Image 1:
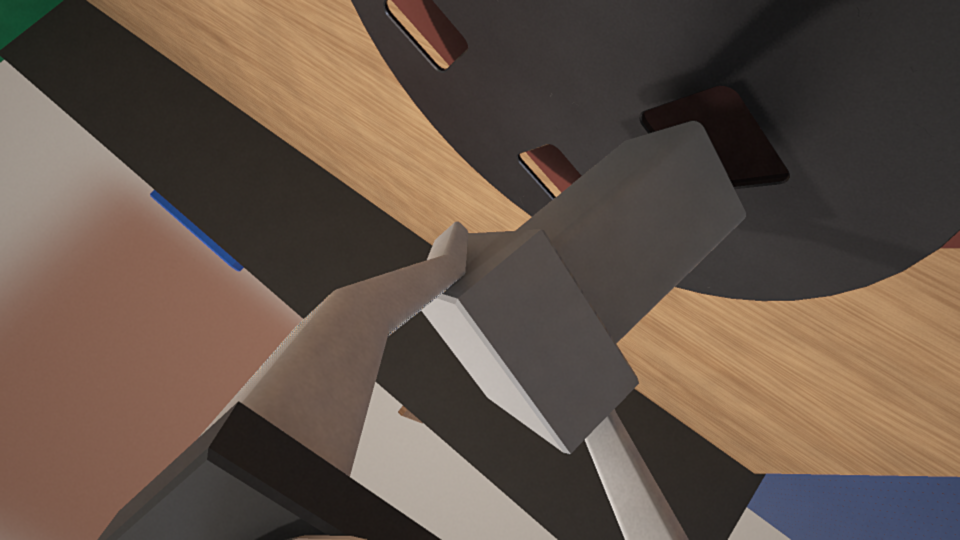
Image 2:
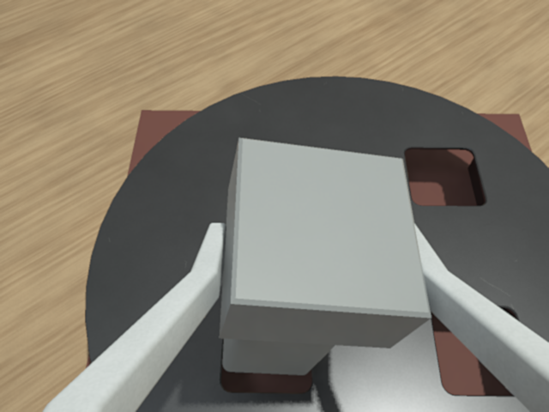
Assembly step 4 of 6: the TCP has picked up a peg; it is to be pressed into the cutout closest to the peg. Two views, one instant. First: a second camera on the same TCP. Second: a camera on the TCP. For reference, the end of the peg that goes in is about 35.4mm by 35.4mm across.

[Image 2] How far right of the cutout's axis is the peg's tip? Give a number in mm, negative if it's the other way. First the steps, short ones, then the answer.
Tip at x=266, y=329, cutout at x=267, y=345
Gap along the axis ≈ 14.6 mm
Pushed straight in, it lands at x=267, y=340
Its miss has a component of 0.4 px right
Scale that way ≈ 2.26 px/mm
Offset = 0.4 / 2.26 = 0.2 mm
Answer: +0.2

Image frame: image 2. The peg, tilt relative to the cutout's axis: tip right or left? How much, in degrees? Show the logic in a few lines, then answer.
Tip at x=266, y=329
50 mm back along its center line: x=294, y=281
If it were straight, that would be at x=264, y=281
The difference has a component of 29.2 px right
At about 3.01 px/mm, that's 29.2 / 3.01 = 9.7 mm
Its rear end leans asin(9.7 / 50) = 11° that way, so its tip points left
Answer: 11° left

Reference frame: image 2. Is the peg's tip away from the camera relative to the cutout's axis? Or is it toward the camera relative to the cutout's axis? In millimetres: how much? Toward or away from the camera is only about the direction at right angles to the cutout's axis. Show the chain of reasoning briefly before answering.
Image 2: tip at x=266, y=329, cutout at x=267, y=345
Image 1: tip at x=680, y=178, cutout at x=709, y=146
Let g be the gap along the axis, d the offset away from image 2's camera, and s the offset to the right in image 2
s ≈ 0.2 mm
In image 2 it looks 6.4 mm out along the axis: 0.28 g + 0.96 d = 6.4
In image 1 it looks 12.7 mm out along the axis: 0.79 g + 0.54 d - 0.3 s = 12.7
Solving: g = 14.5 mm, d = 2.4 mm
Answer: 2.4 mm away
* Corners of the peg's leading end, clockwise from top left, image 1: x=620, y=142, x=699, y=118, x=749, y=219, x=665, y=223
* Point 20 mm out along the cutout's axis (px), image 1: x=677, y=189
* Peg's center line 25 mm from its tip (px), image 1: x=630, y=222
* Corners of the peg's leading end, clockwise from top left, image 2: x=226, y=286, x=306, y=293, x=309, y=375, x=222, y=371
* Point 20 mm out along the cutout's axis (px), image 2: x=266, y=331
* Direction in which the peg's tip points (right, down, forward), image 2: [-0.19, 0.53, 0.83]
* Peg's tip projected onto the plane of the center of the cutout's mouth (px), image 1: x=703, y=147

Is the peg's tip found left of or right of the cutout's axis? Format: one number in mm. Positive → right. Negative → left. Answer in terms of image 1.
-1.3

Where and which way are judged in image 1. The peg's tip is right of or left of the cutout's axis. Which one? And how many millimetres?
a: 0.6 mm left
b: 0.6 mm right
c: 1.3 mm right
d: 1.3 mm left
d

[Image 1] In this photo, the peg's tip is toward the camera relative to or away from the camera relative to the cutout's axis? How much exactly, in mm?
2.0 mm away
